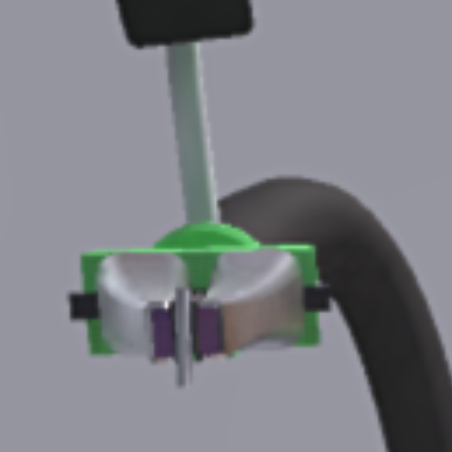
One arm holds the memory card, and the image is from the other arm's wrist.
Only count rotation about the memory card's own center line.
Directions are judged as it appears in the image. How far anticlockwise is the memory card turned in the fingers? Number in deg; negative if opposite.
-4.0
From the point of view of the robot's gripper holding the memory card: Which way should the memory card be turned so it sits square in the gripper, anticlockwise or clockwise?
clockwise
